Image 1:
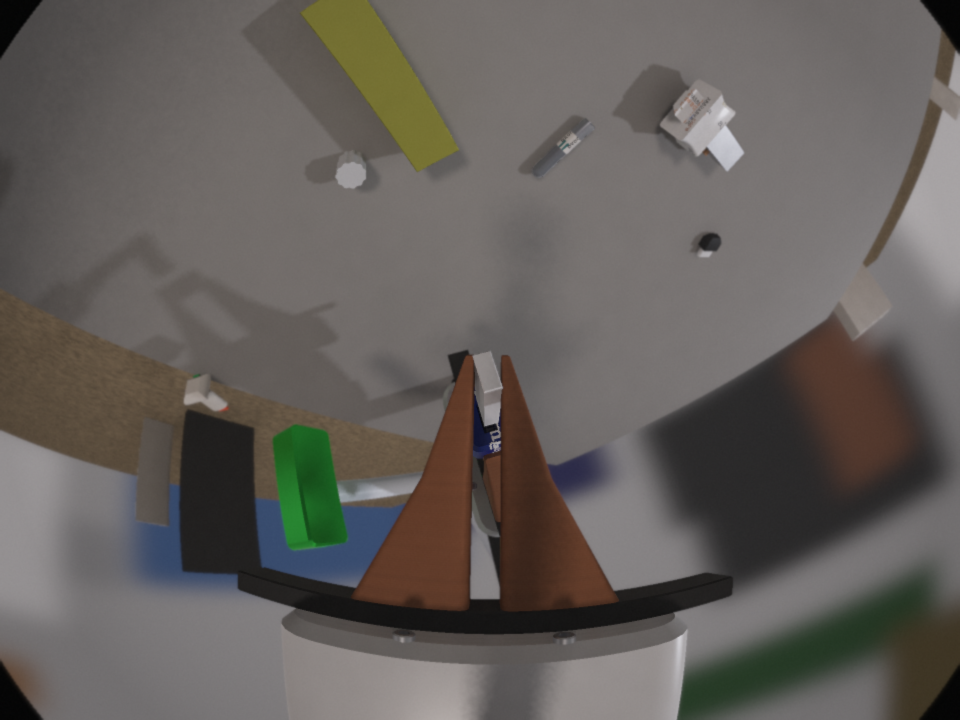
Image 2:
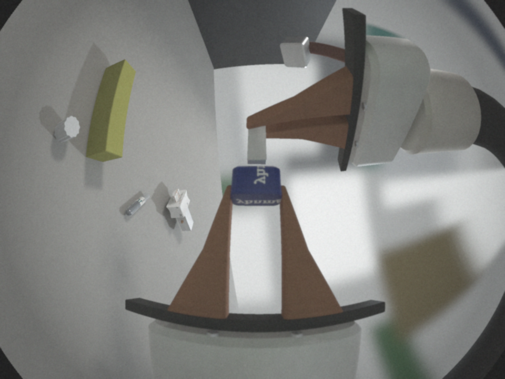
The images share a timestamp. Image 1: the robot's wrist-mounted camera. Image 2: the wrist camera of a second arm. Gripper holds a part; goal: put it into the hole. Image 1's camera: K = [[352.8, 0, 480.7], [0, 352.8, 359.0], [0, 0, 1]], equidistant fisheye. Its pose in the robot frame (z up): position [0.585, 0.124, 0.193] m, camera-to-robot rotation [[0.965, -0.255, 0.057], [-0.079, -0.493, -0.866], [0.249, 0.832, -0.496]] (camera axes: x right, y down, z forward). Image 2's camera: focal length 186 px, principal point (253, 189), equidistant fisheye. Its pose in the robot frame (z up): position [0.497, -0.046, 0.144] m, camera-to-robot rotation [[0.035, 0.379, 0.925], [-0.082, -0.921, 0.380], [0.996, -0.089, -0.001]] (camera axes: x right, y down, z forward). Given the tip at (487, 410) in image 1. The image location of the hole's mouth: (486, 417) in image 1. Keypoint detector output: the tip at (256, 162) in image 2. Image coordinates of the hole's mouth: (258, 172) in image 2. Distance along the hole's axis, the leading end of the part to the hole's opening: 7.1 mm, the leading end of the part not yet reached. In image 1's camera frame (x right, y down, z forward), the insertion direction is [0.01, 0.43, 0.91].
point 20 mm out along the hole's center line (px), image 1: (487, 400)
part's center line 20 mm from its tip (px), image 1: (487, 390)
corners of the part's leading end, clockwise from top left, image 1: (475, 397), (489, 393), (498, 422), (484, 426)
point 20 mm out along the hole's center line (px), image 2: (258, 144)
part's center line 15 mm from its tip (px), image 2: (256, 142)
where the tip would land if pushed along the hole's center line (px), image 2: (256, 172)
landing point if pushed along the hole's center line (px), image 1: (487, 415)
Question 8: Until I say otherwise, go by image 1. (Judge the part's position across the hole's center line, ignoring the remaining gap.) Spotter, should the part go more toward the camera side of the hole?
Yes
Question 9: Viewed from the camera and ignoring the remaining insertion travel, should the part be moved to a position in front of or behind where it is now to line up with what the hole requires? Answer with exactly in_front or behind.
in_front
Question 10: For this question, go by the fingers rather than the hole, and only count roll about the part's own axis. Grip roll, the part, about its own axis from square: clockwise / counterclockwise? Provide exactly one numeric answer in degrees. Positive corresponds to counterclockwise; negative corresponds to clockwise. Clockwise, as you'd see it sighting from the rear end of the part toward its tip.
+17
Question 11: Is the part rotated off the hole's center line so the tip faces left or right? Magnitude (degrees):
0°
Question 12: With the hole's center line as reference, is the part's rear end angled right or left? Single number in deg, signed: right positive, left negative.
0
